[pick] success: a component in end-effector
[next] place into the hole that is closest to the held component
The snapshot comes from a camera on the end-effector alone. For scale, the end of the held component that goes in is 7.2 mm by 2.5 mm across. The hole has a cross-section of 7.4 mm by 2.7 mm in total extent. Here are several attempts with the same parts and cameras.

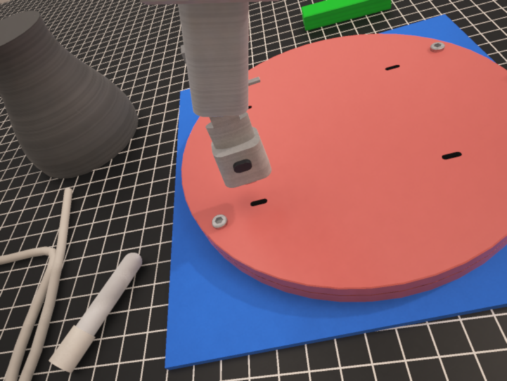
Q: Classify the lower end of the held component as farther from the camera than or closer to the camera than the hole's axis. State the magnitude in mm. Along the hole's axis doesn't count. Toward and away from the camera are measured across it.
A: Farther, 2 mm

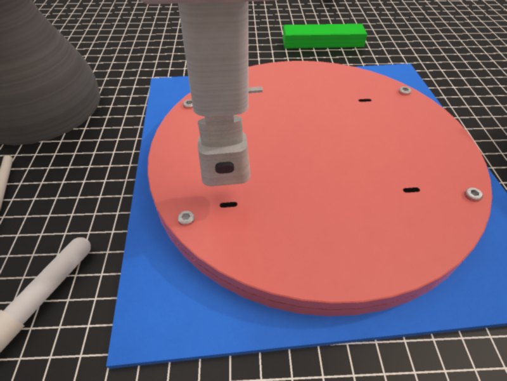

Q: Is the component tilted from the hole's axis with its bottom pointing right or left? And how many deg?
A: Right, 1°

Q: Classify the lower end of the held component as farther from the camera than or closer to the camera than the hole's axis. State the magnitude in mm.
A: Farther, 3 mm

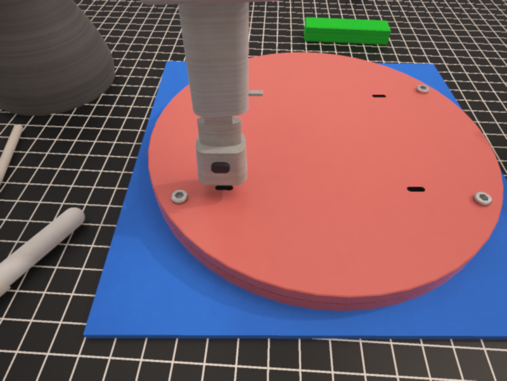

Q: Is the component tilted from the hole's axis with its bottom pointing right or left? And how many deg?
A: 0°

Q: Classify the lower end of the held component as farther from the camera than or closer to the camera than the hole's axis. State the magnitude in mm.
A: 0 mm

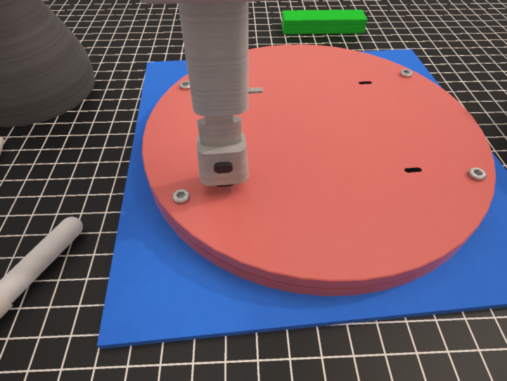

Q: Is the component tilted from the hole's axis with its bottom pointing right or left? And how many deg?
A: 0°

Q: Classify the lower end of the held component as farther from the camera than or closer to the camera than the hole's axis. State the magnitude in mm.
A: 0 mm

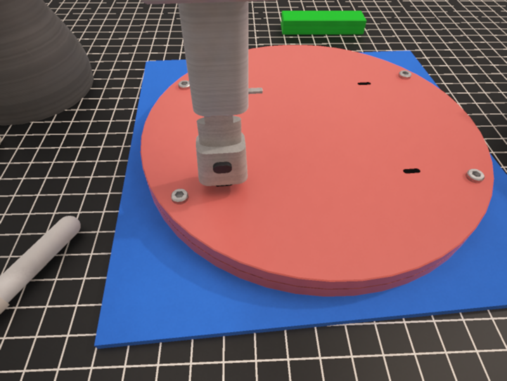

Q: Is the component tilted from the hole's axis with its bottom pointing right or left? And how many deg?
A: 0°

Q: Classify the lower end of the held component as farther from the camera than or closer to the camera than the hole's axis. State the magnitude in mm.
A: 0 mm

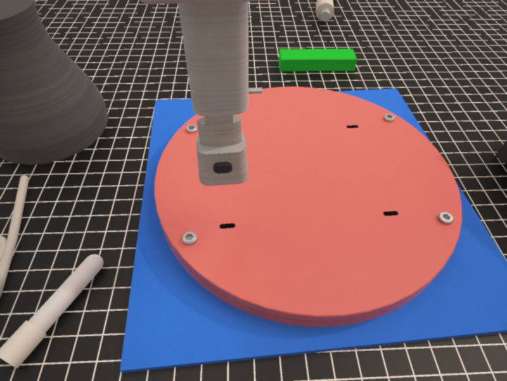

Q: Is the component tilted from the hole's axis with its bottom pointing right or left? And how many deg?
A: 0°

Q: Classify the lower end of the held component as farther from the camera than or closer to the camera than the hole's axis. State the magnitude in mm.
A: 0 mm

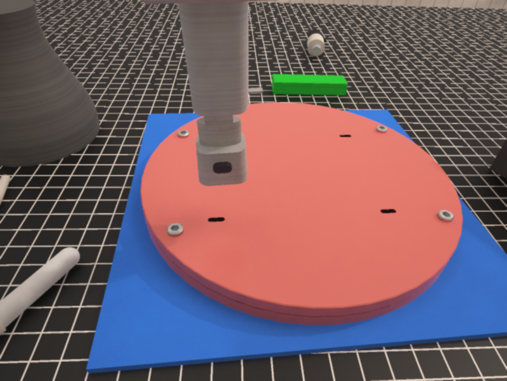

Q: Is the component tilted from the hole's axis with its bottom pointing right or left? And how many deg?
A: Right, 2°

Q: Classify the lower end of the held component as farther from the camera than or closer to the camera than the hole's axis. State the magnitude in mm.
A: 0 mm

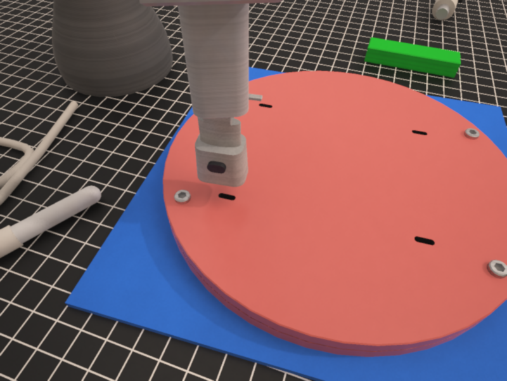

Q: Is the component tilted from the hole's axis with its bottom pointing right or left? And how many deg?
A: 0°

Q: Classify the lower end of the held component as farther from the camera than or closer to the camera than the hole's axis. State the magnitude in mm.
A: Farther, 1 mm
